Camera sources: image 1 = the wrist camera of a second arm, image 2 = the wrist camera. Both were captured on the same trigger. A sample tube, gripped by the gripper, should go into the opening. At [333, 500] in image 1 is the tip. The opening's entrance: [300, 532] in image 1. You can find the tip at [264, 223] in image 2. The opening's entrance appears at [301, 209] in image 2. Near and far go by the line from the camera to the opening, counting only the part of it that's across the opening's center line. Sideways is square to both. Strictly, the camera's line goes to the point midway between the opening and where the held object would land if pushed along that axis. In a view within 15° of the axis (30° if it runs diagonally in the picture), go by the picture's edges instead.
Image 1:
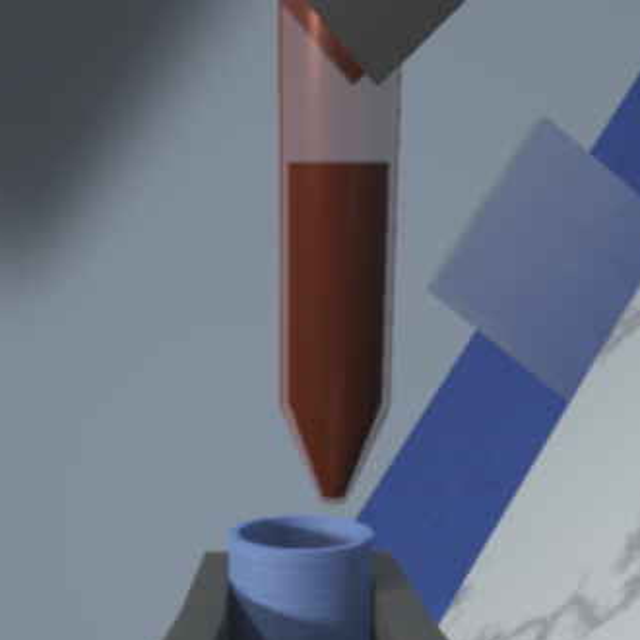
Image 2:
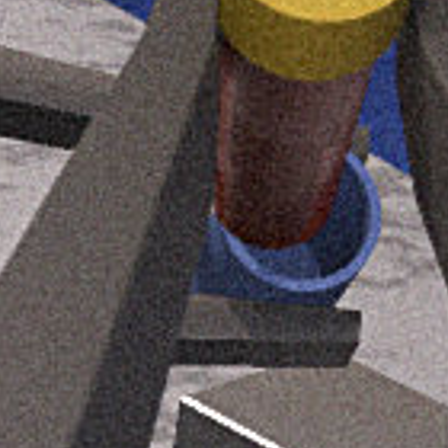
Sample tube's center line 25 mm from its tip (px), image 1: [336, 317]
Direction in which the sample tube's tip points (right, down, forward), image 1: [0.01, 0.94, 0.33]
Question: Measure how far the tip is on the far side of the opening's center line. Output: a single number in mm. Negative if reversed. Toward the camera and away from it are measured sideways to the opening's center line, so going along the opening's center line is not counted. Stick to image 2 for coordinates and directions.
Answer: -6.0
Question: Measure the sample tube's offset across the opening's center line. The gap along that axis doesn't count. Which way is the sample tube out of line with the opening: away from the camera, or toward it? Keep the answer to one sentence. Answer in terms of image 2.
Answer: It is out of line toward the camera.
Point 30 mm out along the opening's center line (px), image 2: [345, 128]
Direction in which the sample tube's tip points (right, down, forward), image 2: [-0.04, 0.49, 0.87]
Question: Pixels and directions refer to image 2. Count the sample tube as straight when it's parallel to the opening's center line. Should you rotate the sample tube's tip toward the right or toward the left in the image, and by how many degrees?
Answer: Toward the left, 5°
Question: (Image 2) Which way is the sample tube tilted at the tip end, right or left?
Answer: Right
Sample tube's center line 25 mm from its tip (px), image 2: [278, 152]
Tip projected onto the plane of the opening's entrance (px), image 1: [332, 541]
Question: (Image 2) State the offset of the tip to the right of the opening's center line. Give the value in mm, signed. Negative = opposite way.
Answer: -3.2
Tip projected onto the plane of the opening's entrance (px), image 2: [257, 237]
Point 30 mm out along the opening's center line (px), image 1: [302, 319]
